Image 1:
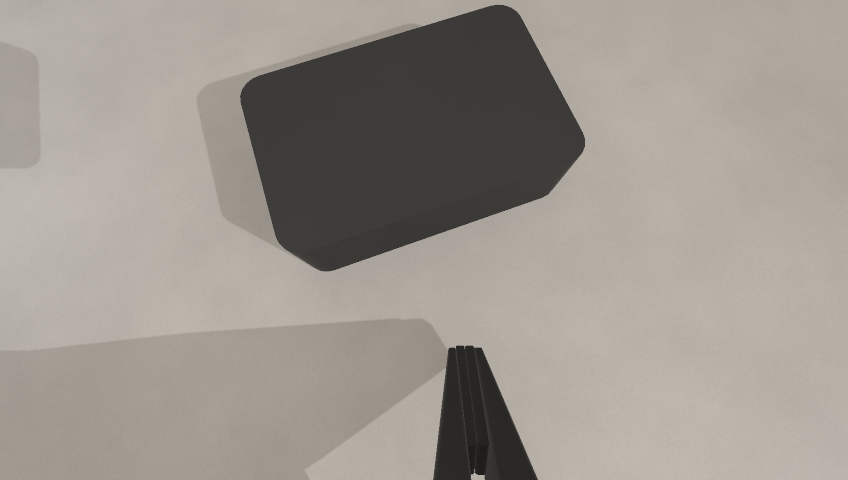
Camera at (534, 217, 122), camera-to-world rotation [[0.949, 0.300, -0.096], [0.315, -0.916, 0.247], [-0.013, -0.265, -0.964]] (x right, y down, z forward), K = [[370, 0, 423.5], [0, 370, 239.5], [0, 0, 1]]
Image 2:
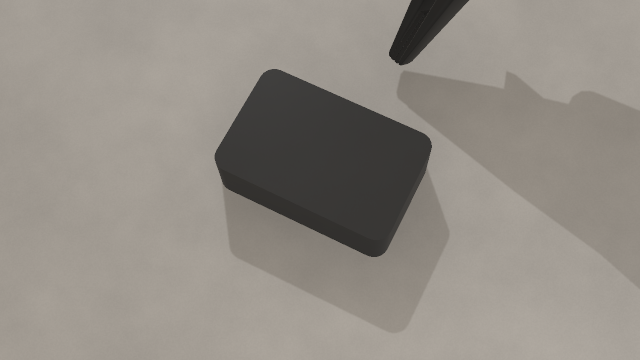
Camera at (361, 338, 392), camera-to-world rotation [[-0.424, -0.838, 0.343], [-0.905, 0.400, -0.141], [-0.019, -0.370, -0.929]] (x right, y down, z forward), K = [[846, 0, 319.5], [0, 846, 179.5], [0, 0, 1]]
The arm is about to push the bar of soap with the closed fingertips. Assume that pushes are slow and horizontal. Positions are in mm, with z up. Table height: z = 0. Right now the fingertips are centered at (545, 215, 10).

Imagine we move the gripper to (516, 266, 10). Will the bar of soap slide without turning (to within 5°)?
Yes.

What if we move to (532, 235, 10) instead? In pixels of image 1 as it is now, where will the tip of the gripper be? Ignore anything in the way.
(439, 279)

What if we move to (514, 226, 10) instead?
(375, 290)

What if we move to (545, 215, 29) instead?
(471, 363)
